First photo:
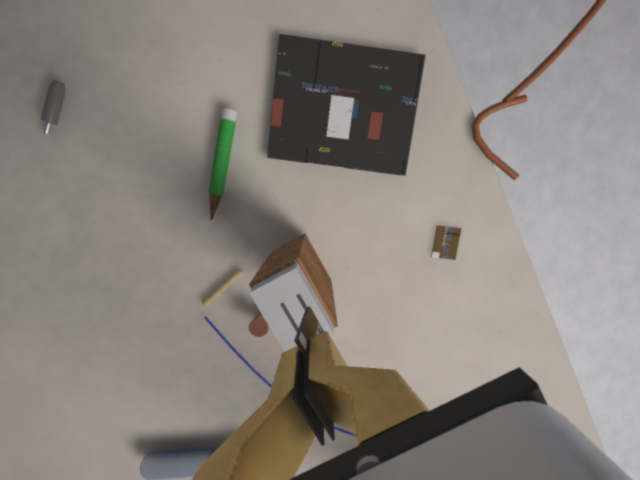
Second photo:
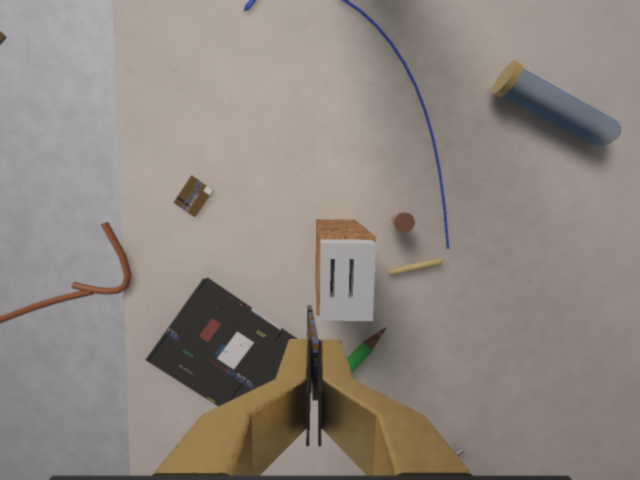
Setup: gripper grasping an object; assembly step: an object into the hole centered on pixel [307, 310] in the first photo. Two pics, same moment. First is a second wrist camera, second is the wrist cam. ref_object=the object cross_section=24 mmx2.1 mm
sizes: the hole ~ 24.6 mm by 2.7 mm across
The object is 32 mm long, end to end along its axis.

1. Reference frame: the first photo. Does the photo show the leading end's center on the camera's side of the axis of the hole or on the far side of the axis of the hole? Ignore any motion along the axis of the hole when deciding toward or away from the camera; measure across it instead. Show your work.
The first photo: leading end at (320, 329), hole at (307, 310)
The second photo: leading end at (309, 329), hole at (332, 278)
Let g be the gap along the axis, d the offset away from the first photo's camera, and s the offset to the right in the first photo
s ≈ 7.4 mm
In the first photo it looks 7.8 mm out along the axis: 0.37 g + 0.93 d - 0.04 s = 7.8
In the second photo it looks 20.7 mm out along the axis: 0.28 g - 0.71 d - 0.65 s = 20.7
Solving: g = 56.3 mm, d = -13.7 mm
Final answer: Camera's side
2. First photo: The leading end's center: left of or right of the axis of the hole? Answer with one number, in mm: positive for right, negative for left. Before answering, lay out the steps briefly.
Leading end at (320, 329), hole at (307, 310)
Gap along the axis ≈ 56.7 mm
Pushed straight in, it lands at (320, 289)
Its miss has a component of 11.9 px right
Scale that way ≈ 1.6 px/mm
Offset = 11.9 / 1.6 = 7.4 mm
Final answer: 7.4
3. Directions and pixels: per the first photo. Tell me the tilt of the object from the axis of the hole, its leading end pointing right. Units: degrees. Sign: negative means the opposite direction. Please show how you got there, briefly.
Leading end at (320, 329)
10 mm back along its center line: (318, 339)
If it were straight, that would be at (321, 339)
The difference has a component of 2.4 px left
At about 2.36 px/mm, that's 2.4 / 2.36 = 1.0 mm
Its back end leans asin(1.0 / 10) = 6° that way, so its leading end points right
Final answer: 6
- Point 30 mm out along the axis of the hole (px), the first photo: (305, 331)
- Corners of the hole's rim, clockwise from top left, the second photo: (330, 258), (334, 259), (334, 297), (329, 297)
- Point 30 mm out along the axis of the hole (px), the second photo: (335, 293)
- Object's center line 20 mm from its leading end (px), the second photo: (312, 353)
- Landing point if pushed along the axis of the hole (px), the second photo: (310, 290)
